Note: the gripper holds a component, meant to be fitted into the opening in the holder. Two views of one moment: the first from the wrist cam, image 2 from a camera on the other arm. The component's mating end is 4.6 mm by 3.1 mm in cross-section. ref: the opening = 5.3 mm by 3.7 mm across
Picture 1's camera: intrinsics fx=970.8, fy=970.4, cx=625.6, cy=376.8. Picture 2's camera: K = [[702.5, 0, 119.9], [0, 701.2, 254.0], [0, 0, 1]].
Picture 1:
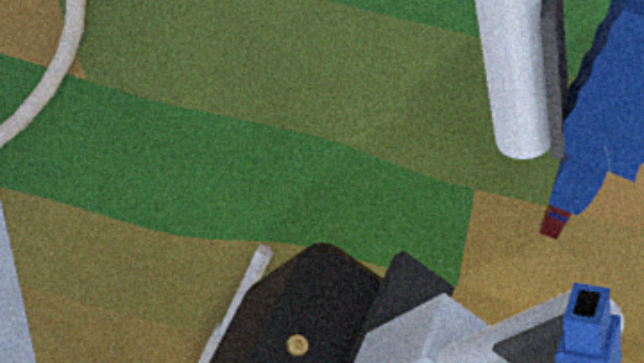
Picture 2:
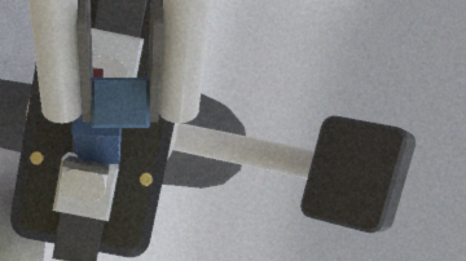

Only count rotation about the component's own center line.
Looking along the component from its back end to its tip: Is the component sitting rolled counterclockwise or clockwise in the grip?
Clockwise
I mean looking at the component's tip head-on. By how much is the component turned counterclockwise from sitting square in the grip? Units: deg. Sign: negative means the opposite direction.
10
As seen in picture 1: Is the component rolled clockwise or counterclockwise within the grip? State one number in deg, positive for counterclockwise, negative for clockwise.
-10
